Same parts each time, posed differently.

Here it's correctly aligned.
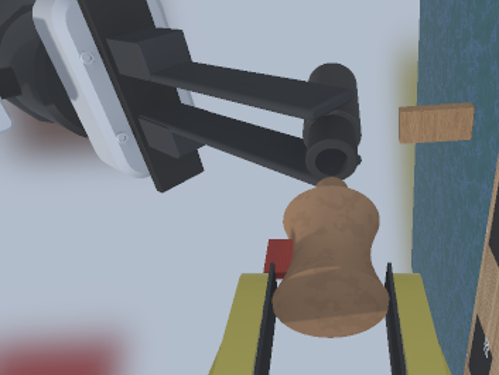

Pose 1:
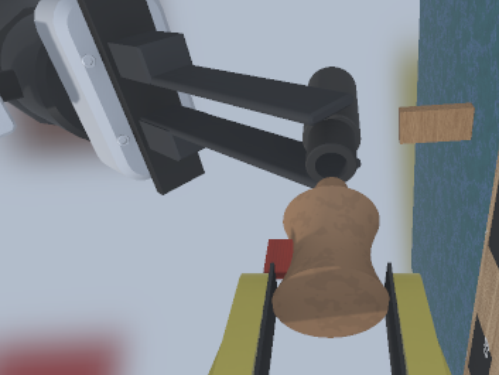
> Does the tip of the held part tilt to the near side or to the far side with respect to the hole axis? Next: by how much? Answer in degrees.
0°

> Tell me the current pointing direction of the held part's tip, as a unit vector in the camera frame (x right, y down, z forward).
[-0.03, -0.63, 0.78]

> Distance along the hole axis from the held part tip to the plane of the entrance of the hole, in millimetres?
11.3 mm
